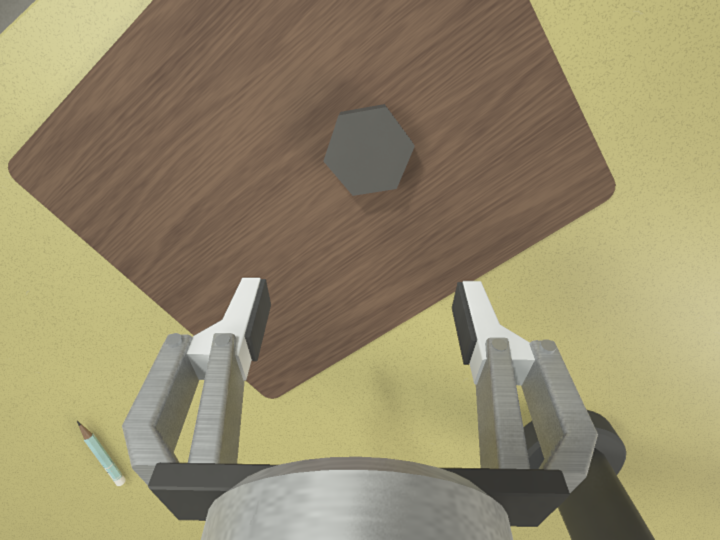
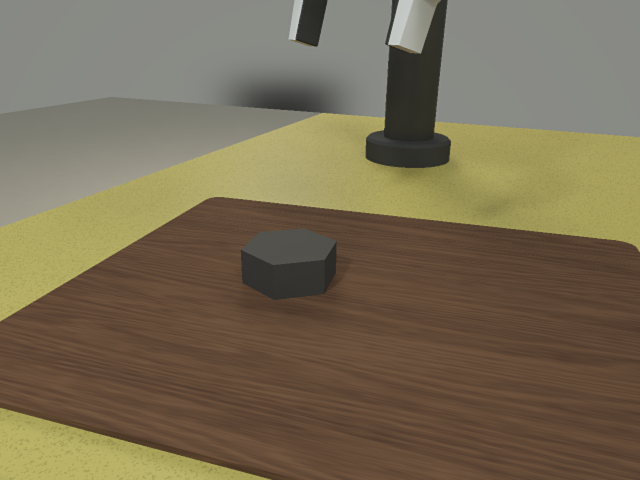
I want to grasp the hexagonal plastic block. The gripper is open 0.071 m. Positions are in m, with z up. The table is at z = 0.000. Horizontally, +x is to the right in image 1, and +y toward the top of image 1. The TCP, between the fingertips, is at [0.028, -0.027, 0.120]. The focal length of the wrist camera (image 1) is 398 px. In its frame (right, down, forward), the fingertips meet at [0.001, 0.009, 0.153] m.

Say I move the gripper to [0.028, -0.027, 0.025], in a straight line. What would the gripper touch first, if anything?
Nothing

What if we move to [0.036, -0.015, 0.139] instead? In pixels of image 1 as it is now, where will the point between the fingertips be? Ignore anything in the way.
[386, 293]

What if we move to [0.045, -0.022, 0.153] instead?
[417, 335]
